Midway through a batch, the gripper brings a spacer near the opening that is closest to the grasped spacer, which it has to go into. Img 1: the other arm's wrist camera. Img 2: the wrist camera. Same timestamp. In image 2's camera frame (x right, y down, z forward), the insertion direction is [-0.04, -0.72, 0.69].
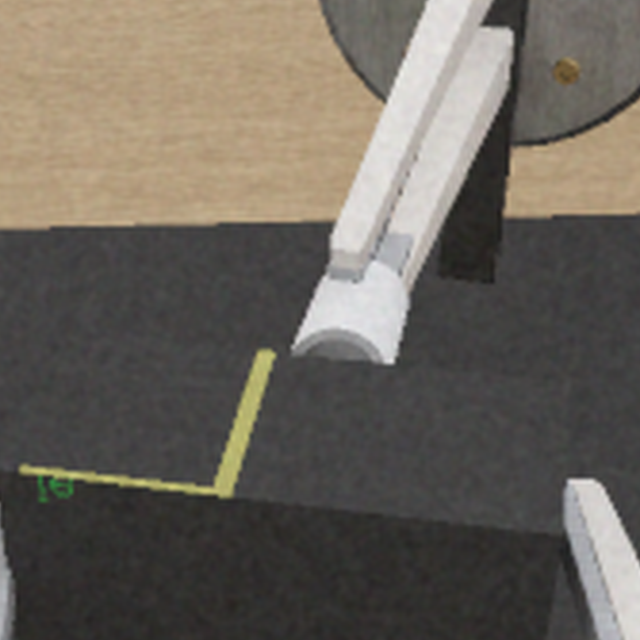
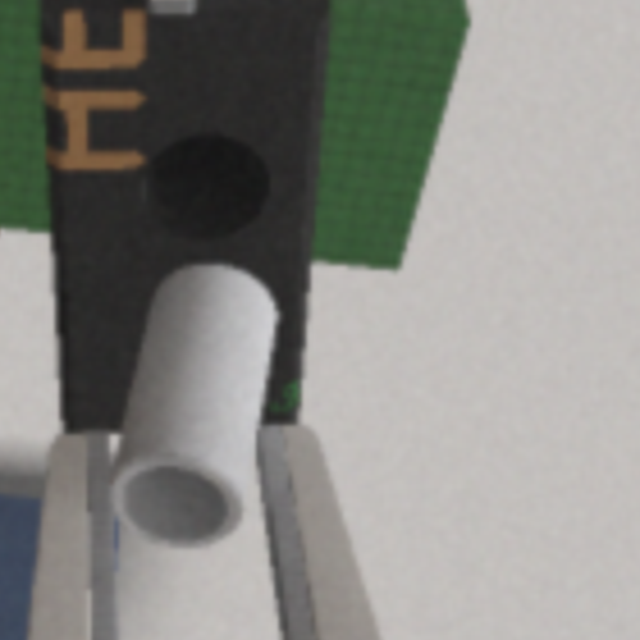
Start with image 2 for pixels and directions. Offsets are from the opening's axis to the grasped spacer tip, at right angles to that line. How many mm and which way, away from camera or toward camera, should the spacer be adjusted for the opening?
6.1 mm toward the camera.
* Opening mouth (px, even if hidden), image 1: [380, 441]
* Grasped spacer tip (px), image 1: [336, 377]
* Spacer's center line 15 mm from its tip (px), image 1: [353, 328]
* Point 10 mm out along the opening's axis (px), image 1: [391, 386]
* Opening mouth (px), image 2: [205, 188]
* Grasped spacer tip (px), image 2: [213, 313]
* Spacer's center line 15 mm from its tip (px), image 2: [190, 427]
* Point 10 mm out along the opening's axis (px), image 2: [213, 256]
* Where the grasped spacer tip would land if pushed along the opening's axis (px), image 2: [206, 240]
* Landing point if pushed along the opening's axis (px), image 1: [322, 434]
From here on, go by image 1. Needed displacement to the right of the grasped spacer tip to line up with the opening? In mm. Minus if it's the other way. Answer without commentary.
6.0
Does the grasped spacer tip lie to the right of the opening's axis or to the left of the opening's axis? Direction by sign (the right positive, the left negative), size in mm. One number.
-6.0
